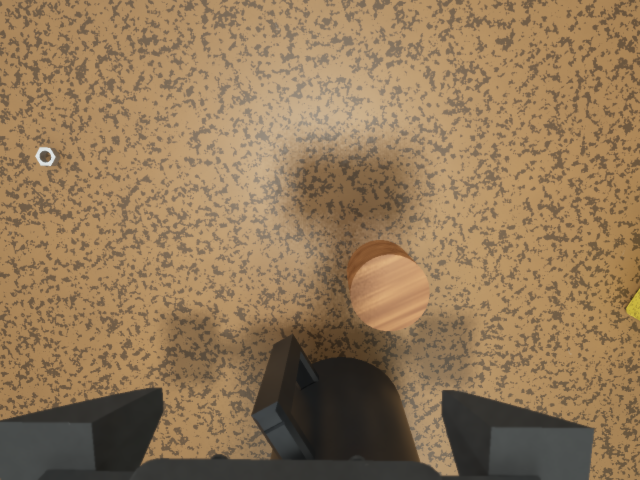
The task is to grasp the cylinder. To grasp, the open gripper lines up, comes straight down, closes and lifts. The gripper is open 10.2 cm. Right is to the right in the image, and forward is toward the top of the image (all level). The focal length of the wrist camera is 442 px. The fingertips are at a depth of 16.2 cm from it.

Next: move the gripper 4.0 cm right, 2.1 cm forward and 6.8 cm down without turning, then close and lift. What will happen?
It's held firmly, and lifts cleanly.
